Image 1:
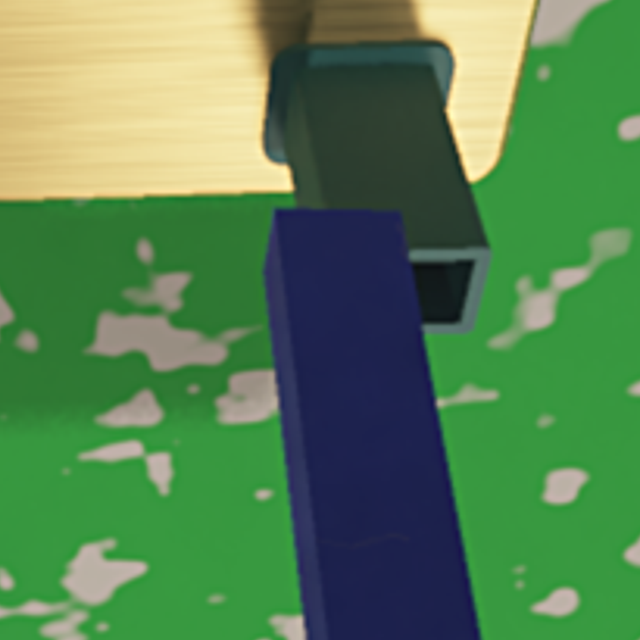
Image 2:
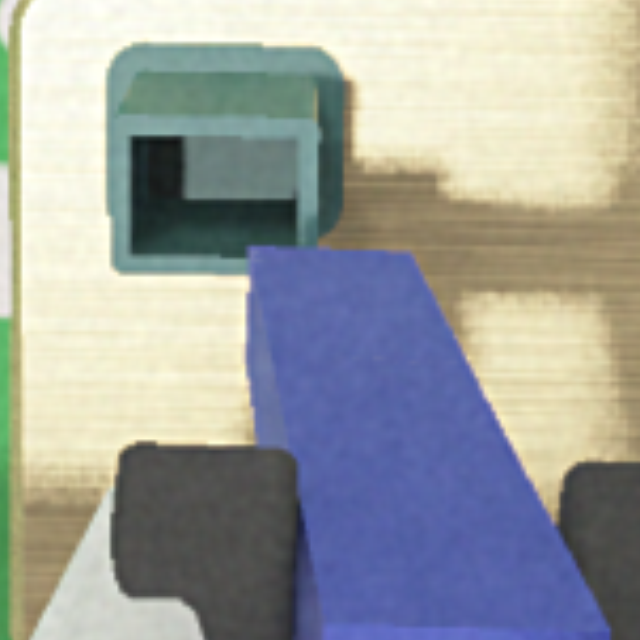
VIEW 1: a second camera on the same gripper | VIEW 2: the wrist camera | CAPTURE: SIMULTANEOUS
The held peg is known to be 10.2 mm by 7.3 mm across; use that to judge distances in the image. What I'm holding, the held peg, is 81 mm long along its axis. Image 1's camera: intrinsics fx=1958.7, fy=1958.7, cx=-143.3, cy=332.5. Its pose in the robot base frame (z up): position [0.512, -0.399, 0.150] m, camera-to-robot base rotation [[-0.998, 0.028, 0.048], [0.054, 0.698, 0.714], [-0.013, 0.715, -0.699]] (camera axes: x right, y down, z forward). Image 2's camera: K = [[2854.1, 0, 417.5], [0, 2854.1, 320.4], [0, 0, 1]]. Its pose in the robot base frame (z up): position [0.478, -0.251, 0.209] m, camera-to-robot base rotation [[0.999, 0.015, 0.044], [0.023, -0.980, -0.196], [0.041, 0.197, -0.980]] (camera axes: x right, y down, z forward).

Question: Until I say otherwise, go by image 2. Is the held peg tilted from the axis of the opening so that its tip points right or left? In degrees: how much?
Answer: 3 deg left
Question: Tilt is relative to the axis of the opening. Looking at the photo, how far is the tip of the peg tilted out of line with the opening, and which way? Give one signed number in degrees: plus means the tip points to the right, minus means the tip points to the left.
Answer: -3°
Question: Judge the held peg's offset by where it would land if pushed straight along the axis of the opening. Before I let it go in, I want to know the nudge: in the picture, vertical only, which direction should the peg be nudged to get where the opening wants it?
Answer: Up
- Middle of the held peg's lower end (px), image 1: (330, 241)
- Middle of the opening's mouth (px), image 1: (405, 293)
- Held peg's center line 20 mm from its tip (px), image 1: (357, 422)
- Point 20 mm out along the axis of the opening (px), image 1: (452, 472)
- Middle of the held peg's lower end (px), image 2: (327, 306)
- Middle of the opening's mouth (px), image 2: (214, 197)
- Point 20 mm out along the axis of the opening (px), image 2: (203, 251)
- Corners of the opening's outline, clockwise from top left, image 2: (129, 134), (299, 137), (297, 258), (129, 256)
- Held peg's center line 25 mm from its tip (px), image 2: (354, 391)
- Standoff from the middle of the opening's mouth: 0 mm
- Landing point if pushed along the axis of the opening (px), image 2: (327, 304)
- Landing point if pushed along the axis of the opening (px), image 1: (329, 238)
